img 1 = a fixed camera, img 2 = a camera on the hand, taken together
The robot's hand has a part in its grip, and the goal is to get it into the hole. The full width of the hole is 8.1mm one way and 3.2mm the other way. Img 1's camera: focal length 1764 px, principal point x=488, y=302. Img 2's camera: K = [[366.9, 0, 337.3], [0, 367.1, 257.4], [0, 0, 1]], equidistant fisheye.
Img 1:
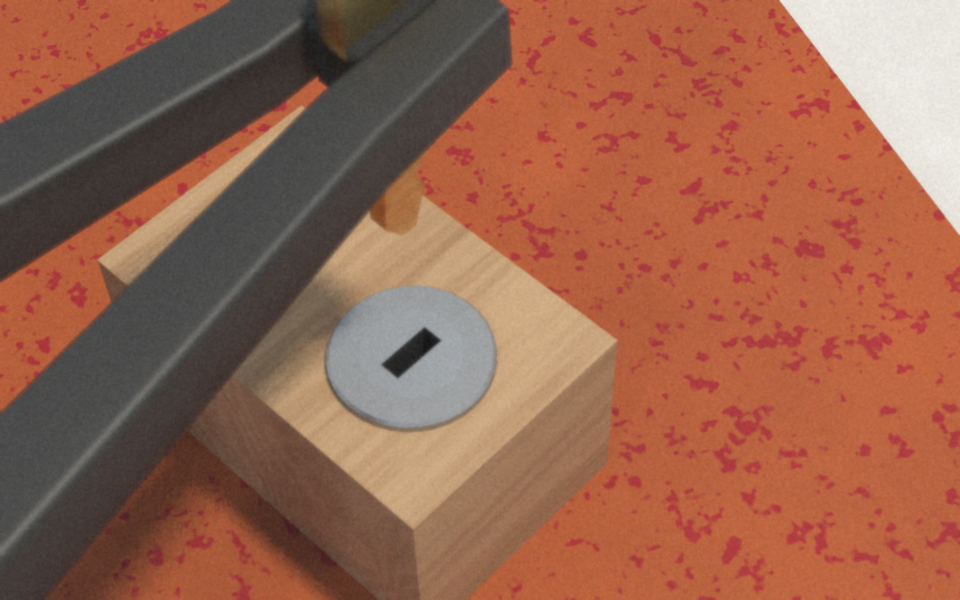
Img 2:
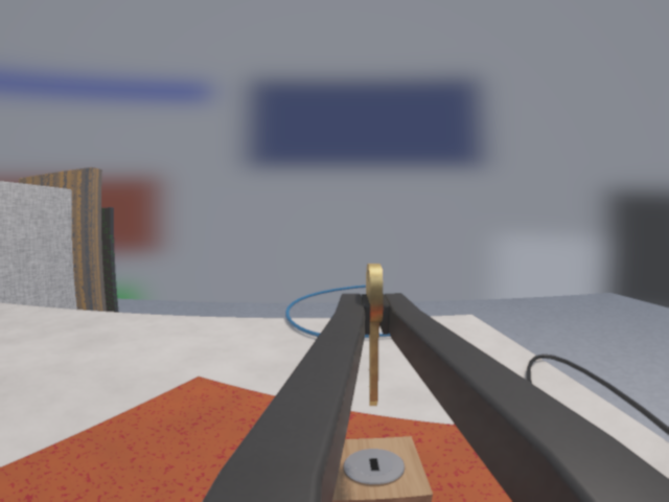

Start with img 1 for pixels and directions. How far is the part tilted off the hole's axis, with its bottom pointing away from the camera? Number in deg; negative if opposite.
-3

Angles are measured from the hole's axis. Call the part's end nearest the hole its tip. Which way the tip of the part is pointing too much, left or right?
It points too much to the left.

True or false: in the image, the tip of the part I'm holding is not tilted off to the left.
False

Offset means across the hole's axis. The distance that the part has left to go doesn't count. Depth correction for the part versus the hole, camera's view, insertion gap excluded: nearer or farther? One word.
nearer
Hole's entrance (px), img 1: x=411, y=352
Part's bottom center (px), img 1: x=401, y=224
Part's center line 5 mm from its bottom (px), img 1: x=401, y=196
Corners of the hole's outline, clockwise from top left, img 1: x=380, y=364, x=424, y=326, x=442, y=340, x=397, y=379
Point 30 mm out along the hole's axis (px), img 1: x=398, y=207
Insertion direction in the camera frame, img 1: [0.01, 0.58, 0.82]
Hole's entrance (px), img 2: x=374, y=464
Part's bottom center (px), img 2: x=373, y=405
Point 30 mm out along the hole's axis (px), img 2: x=377, y=392
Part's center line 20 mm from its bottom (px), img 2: x=373, y=348
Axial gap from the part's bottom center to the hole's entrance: 24.7 mm
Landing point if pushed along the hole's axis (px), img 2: x=370, y=462
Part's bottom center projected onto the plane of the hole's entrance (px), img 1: x=411, y=341

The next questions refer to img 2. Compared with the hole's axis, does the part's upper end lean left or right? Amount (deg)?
1 degree left
